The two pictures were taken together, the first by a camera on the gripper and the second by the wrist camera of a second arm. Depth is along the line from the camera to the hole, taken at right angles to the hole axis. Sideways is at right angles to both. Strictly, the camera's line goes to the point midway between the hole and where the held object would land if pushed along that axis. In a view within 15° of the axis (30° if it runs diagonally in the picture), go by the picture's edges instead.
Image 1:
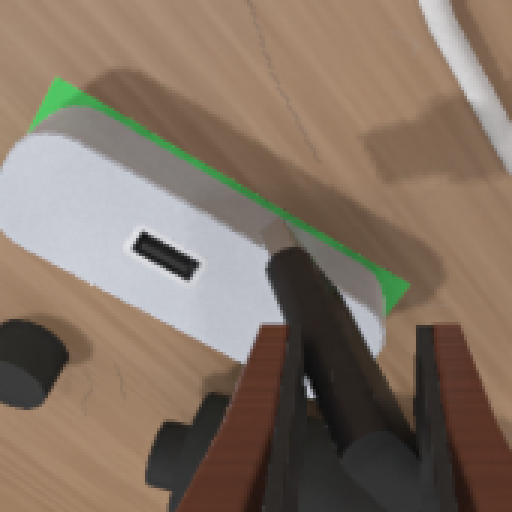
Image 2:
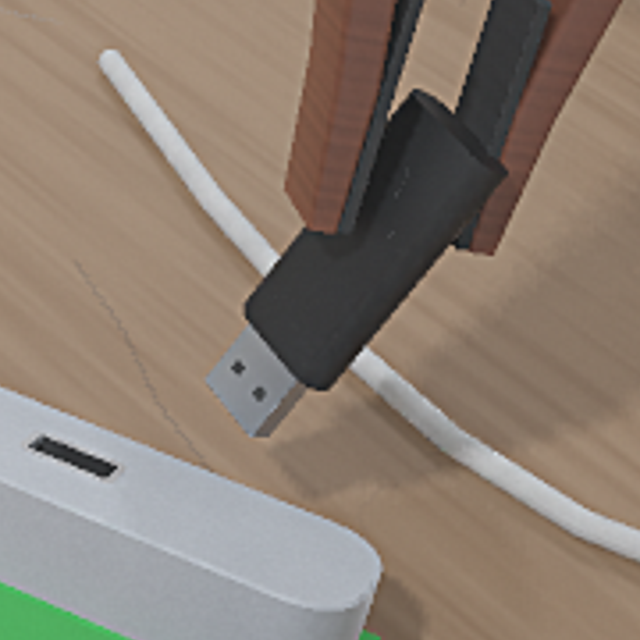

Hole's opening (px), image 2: [73, 457]
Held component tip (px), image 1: [287, 245]
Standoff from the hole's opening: 0.0075 m
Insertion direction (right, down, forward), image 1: [0.00, -0.41, 0.91]
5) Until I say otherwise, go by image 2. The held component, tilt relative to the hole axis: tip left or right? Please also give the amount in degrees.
20° left
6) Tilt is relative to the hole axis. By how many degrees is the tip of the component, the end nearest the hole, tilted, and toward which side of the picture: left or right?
20° to the left
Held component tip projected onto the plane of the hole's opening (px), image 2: [222, 453]
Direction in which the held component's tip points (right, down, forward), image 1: [-0.32, -0.51, 0.80]
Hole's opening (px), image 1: [165, 256]
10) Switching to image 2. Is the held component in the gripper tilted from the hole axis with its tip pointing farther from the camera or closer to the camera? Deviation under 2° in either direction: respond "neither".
neither
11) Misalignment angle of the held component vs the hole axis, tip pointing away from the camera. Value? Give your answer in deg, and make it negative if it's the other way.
1
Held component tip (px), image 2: [235, 409]
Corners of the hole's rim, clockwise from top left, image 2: [26, 447], [41, 434], [119, 467], [106, 480]
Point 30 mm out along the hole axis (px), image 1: [119, 348]
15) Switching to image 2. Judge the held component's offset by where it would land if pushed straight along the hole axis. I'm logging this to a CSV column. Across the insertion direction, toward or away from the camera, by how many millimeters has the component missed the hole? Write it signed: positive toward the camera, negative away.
-13.2
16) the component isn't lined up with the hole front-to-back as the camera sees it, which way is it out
back, away from the camera
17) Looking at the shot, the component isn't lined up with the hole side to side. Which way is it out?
Right
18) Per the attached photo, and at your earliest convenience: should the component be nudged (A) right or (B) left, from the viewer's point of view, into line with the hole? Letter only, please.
B
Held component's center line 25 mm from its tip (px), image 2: [339, 280]
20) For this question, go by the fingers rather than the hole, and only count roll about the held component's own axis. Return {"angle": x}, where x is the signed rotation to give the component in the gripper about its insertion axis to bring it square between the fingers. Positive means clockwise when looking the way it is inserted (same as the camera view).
{"angle": 30}
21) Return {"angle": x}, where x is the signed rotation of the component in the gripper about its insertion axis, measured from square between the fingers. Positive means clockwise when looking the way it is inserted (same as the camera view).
{"angle": -30}
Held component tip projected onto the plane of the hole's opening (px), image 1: [291, 227]
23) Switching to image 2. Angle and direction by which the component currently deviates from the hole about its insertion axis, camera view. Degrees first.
26° clockwise
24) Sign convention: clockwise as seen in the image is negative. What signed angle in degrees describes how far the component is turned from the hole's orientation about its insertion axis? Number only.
-26
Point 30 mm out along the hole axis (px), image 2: [121, 266]
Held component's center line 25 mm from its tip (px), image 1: [329, 336]
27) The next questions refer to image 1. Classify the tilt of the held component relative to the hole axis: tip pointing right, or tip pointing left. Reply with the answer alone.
Left
